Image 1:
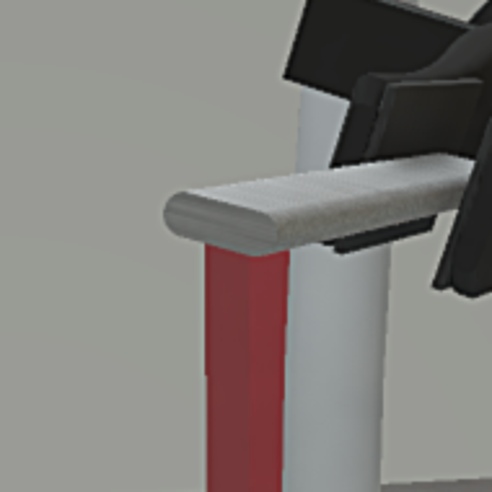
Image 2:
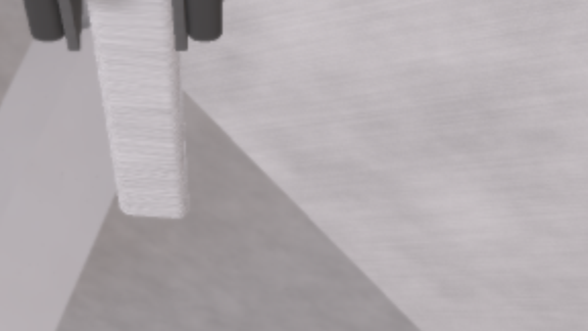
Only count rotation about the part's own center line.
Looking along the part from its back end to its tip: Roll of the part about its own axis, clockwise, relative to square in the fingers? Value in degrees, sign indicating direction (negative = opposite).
5

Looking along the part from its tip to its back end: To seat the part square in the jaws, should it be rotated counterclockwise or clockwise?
Clockwise

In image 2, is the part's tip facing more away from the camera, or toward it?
Away

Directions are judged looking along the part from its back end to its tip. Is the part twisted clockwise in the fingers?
Yes
